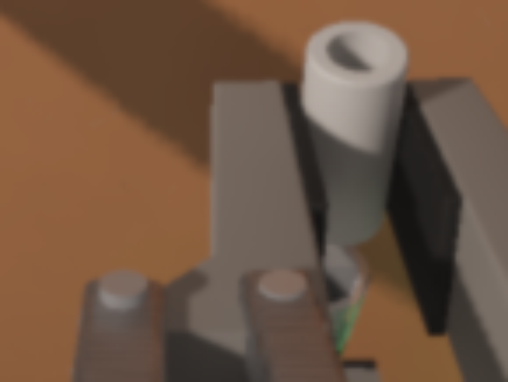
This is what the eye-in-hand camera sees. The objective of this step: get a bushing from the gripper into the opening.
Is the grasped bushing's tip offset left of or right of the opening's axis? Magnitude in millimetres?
0.5 mm right
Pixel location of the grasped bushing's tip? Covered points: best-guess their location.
(337, 212)
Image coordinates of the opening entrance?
(314, 268)
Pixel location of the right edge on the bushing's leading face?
(382, 221)
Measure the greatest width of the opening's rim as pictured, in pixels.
91
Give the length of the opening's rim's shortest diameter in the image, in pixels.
65
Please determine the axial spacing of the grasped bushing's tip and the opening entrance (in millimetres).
11.8
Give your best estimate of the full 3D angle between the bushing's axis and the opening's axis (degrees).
8
